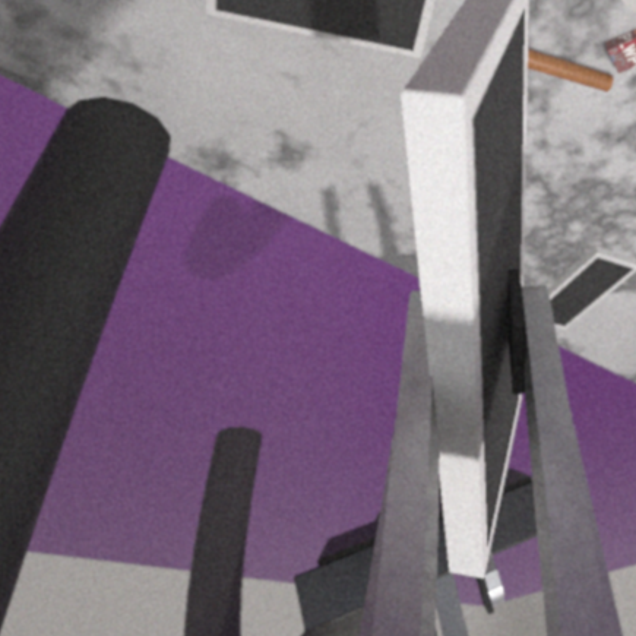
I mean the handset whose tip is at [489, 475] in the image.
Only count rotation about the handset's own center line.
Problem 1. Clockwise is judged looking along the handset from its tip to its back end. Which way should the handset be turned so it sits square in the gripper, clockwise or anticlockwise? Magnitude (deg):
Clockwise, 14 degrees
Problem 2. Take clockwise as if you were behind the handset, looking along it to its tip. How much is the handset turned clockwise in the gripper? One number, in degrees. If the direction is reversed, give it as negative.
+14
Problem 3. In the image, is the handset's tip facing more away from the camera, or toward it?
Away
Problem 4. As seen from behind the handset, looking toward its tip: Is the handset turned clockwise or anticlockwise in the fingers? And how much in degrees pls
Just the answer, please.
Clockwise, 14 degrees
